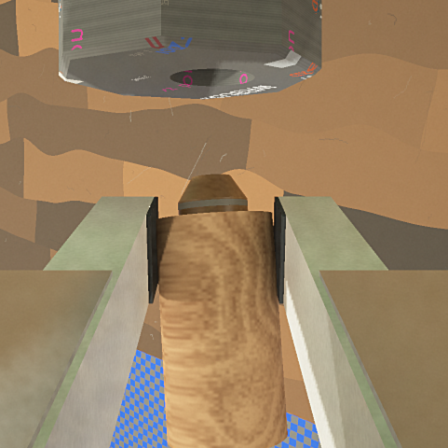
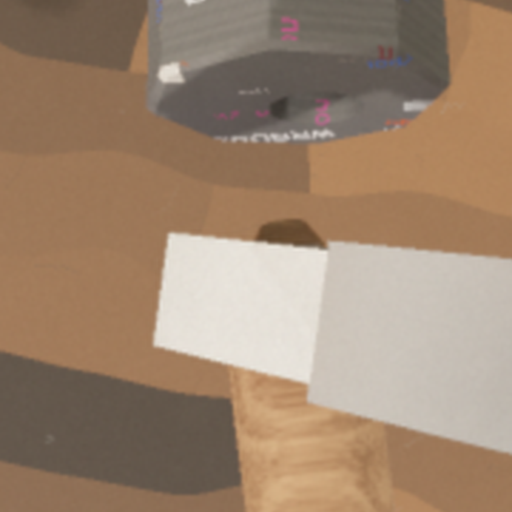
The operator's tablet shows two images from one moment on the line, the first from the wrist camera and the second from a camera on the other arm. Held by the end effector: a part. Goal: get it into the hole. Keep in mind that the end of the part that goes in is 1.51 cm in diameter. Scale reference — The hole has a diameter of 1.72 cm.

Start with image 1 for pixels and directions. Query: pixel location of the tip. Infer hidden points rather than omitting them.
(211, 176)
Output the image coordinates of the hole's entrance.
(212, 78)
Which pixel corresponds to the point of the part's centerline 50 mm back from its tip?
(225, 412)
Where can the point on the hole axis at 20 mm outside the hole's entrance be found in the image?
(212, 177)
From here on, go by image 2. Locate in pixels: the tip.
(283, 225)
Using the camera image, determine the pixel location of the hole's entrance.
(316, 108)
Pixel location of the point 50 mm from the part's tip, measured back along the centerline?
(320, 508)
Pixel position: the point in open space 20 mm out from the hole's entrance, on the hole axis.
(320, 219)
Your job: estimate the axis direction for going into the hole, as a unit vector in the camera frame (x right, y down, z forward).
[-0.02, -0.98, 0.19]
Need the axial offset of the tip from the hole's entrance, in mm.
19.5 mm
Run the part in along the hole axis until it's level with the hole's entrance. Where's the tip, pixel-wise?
(280, 121)
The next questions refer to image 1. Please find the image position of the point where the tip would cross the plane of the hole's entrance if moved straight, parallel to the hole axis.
(210, 86)
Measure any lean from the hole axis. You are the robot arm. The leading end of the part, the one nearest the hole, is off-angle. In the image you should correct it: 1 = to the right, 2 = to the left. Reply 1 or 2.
1
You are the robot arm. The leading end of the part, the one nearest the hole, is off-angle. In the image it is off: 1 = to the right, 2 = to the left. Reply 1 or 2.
2
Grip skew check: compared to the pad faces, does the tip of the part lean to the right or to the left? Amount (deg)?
Left, 4°
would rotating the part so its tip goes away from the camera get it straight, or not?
no
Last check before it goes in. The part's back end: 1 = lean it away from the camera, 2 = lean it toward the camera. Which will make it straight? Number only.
1
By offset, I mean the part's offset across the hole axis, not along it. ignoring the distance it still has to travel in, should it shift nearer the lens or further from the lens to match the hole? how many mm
nearer the lens, 9.2 mm
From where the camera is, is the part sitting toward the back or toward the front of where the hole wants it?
back
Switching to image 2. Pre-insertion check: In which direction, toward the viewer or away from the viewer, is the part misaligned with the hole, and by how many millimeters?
Away from the viewer, 6.5 mm
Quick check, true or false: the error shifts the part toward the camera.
False
